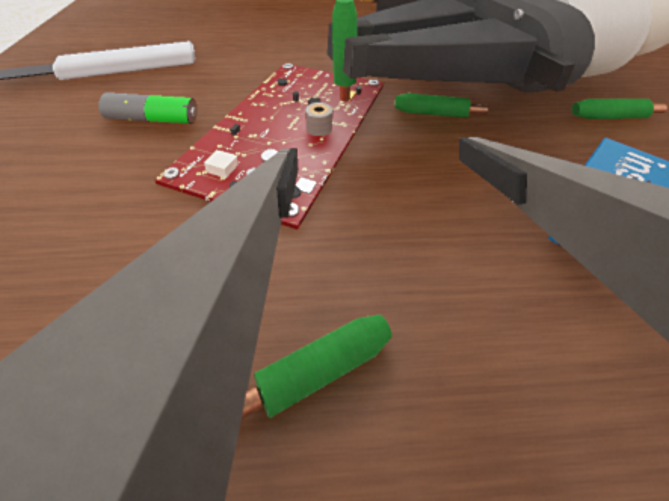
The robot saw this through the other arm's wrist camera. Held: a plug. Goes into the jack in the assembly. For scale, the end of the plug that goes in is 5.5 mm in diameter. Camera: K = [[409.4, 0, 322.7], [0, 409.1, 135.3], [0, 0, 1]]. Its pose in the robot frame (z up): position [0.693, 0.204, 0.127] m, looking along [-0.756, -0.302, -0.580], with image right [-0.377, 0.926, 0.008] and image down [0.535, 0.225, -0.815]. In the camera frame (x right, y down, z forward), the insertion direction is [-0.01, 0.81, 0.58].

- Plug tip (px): x=345, y=99
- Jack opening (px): x=319, y=109
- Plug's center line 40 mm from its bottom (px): x=344, y=25
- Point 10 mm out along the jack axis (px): x=319, y=92
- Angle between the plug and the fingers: 95 degrees
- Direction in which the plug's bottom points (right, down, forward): [0.04, 0.80, 0.60]
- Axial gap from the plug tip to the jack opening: 5.3 mm
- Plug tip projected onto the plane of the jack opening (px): x=344, y=108
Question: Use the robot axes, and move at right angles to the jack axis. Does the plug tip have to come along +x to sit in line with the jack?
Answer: Yes
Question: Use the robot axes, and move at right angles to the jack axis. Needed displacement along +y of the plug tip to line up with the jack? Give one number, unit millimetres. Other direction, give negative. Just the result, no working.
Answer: -12.1
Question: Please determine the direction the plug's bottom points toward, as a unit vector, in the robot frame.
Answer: [-0.04, 0.03, -1.00]
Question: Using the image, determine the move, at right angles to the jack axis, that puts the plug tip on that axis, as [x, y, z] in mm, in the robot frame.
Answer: [5.9, -12.1, 0.0]
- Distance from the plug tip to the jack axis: 13.5 mm
